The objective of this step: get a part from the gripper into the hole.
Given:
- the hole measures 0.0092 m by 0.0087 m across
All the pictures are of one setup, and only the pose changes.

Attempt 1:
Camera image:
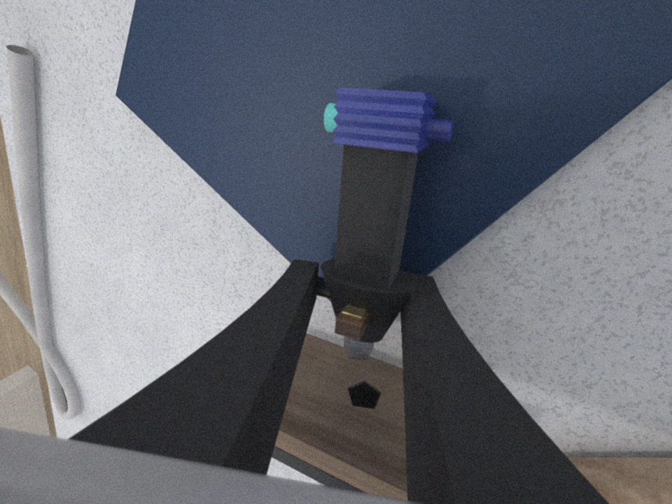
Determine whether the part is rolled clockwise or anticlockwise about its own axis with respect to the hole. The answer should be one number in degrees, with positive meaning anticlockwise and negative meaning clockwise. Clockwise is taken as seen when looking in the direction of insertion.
2
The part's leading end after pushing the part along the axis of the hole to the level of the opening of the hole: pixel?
[352, 392]
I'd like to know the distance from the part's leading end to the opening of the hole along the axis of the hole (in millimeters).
16 mm

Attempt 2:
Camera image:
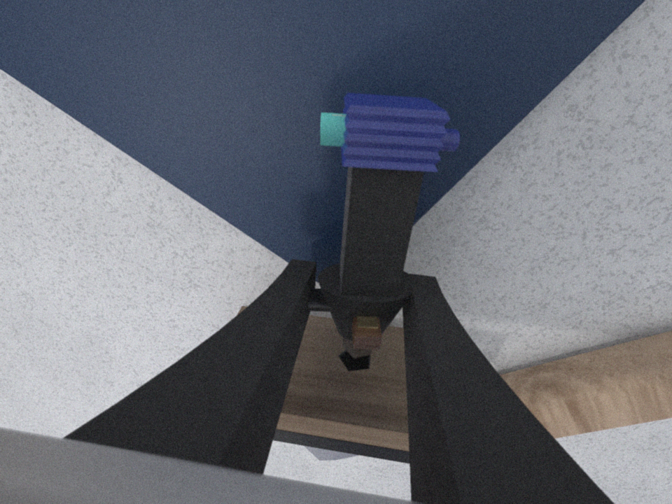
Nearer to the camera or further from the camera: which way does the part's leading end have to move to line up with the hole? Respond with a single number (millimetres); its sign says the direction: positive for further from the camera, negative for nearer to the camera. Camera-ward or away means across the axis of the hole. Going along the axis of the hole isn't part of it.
2
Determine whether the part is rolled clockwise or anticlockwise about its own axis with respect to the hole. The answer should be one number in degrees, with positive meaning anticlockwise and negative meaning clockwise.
8
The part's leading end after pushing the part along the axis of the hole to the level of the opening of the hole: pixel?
[355, 364]
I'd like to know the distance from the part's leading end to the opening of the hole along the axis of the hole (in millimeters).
7 mm

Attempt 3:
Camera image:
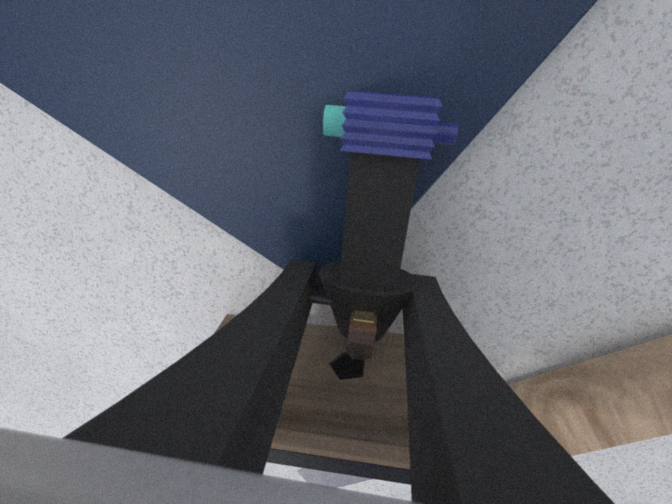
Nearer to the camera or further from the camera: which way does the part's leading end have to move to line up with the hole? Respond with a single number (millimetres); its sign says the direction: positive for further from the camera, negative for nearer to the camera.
-3
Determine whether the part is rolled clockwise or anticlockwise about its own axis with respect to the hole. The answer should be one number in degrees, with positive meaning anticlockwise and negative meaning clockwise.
0
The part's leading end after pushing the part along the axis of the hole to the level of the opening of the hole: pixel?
[357, 357]
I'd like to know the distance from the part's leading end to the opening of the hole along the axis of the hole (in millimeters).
3 mm

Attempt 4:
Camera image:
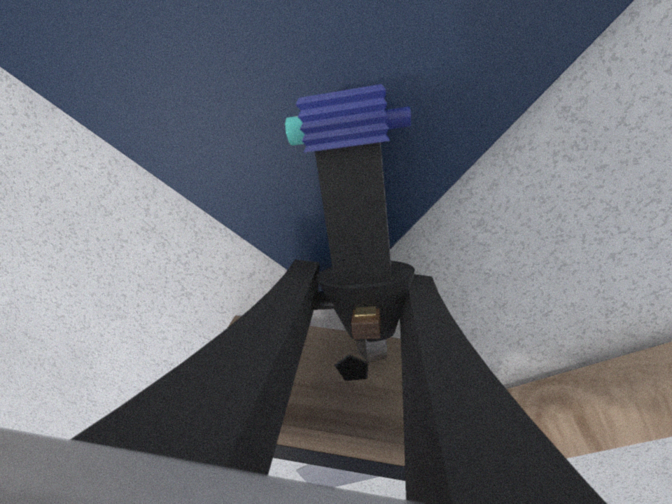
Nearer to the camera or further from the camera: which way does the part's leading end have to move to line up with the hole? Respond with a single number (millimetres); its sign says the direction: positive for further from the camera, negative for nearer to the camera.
1
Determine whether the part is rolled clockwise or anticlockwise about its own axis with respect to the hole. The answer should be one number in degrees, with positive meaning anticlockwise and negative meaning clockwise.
0
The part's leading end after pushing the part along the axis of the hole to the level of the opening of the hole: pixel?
[370, 374]
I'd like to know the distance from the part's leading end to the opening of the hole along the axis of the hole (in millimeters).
8 mm

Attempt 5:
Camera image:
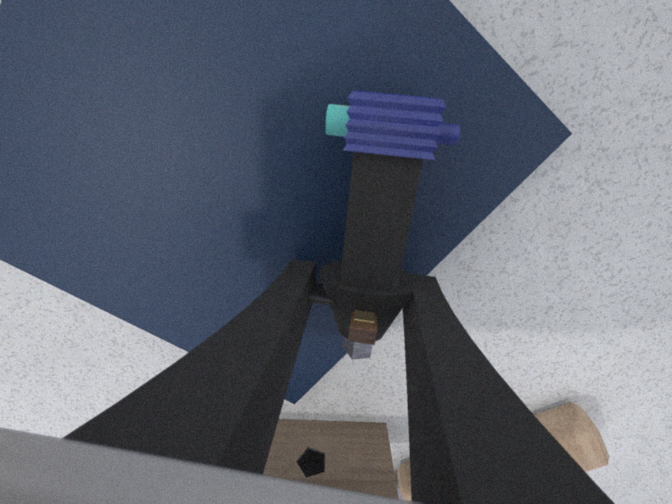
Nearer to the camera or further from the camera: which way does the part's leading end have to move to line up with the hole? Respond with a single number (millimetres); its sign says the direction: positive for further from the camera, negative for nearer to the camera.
-2
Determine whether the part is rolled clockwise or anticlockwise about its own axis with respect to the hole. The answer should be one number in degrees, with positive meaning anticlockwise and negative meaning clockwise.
-7
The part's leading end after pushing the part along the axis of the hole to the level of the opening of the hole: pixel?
[342, 458]
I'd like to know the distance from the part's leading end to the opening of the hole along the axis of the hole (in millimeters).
48 mm

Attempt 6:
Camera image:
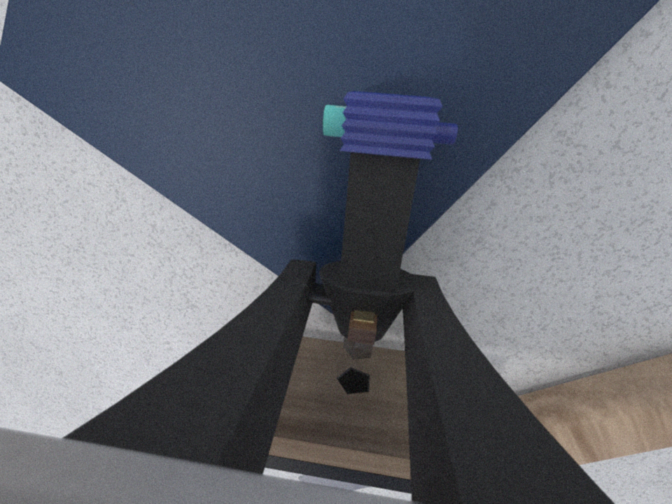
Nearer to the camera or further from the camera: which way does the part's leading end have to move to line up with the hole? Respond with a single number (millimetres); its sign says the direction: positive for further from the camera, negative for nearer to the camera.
0
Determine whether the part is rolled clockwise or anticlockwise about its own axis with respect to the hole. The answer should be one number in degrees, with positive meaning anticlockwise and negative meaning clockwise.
0
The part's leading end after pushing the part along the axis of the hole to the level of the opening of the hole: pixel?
[354, 380]
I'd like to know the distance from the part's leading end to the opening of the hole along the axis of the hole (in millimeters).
12 mm
